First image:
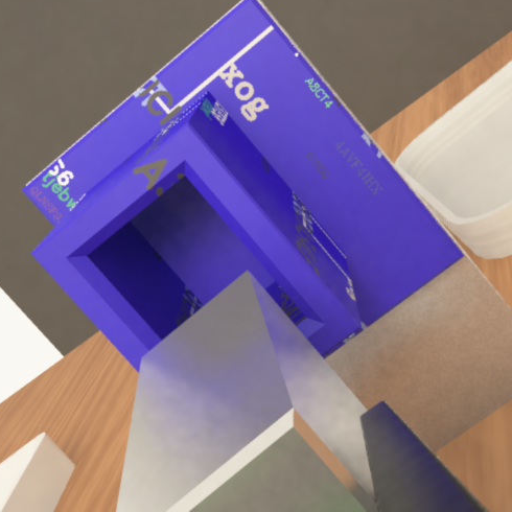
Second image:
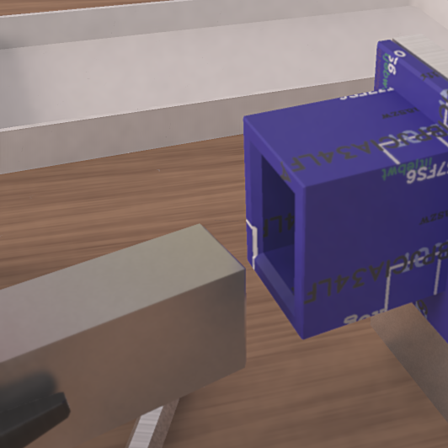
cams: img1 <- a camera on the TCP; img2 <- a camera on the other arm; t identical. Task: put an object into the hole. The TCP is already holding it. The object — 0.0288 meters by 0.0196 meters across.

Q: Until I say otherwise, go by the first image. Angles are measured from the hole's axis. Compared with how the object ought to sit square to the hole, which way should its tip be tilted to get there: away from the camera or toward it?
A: Toward it

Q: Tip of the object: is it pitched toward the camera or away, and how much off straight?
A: Away, 7°

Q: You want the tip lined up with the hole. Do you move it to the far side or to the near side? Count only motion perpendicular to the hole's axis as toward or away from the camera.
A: near side

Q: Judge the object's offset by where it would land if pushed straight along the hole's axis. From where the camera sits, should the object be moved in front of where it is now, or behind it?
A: in front
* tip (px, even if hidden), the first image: (258, 386)
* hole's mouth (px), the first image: (195, 291)
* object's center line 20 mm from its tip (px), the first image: (271, 439)
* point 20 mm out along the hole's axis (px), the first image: (182, 340)
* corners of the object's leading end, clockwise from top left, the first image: (150, 356), (246, 277), (364, 415), (270, 492)
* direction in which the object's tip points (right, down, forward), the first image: [-0.04, -0.12, 0.99]
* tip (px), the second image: (225, 294)
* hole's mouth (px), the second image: (271, 228)
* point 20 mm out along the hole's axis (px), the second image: (185, 251)
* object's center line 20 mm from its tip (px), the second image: (142, 327)
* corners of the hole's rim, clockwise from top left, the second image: (253, 151), (291, 196), (290, 304), (255, 254)
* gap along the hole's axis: 12.0 mm
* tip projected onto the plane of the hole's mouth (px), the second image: (274, 280)
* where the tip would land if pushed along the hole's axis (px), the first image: (260, 353)
